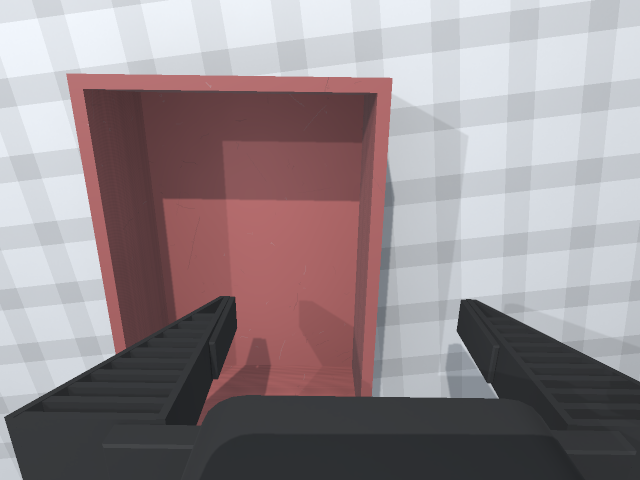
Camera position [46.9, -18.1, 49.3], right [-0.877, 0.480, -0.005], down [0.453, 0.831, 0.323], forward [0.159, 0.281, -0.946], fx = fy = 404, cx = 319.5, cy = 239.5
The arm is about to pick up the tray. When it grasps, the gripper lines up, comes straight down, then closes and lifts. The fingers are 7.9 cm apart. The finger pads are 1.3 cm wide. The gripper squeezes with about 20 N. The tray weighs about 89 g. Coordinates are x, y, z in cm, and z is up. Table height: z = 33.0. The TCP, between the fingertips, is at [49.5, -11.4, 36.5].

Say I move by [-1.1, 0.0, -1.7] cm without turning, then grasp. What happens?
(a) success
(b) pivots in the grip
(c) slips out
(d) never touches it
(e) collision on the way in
a

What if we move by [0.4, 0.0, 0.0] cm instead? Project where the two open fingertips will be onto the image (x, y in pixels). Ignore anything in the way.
[228, 316] and [448, 319]

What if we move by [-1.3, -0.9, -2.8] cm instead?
[264, 247] and [457, 249]
